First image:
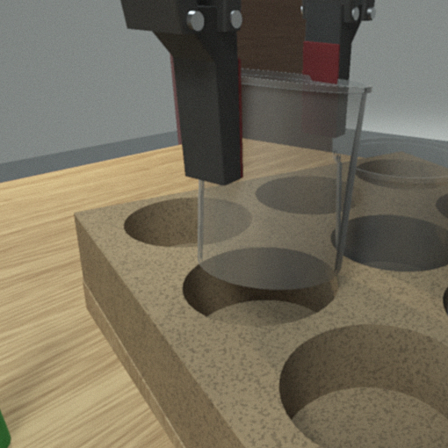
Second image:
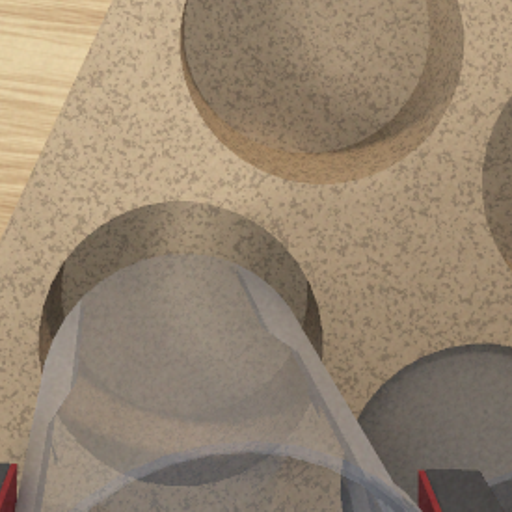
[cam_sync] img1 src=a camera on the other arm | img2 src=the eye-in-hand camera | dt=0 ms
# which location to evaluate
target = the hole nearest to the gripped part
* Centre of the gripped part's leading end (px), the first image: x=270, y=259
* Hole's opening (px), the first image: x=262, y=281
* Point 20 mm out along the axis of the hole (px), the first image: x=261, y=234
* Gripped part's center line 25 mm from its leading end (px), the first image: x=275, y=194
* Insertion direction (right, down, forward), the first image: [-0.04, 0.93, 0.37]
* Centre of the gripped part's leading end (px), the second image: x=178, y=390
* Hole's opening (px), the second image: x=180, y=343
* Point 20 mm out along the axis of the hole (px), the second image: x=176, y=395
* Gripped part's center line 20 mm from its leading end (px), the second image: x=189, y=453
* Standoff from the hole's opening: 11 mm
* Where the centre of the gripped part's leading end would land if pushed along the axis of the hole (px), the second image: x=180, y=362
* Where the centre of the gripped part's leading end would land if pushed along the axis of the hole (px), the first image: x=270, y=284

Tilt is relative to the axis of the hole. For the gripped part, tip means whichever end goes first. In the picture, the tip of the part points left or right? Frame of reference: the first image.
left

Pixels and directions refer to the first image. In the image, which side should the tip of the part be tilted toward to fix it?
Right

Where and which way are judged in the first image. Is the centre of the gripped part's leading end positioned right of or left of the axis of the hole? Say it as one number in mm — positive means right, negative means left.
3

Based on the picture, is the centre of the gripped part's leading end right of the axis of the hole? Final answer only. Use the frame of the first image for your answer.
Yes

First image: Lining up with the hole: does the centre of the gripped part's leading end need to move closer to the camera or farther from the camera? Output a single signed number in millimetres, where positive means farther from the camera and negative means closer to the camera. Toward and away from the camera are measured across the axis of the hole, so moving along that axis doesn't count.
2

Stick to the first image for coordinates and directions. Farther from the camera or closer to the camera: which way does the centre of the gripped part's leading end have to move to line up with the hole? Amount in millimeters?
2 mm farther

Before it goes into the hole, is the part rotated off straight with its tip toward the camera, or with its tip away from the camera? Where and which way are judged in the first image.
It's rotated with its tip toward the camera.

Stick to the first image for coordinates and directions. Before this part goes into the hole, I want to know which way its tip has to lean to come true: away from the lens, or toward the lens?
Away from the lens

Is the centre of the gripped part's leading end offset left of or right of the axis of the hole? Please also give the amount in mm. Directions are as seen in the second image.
0 mm

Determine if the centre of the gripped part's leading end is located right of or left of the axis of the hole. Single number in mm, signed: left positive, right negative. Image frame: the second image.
0
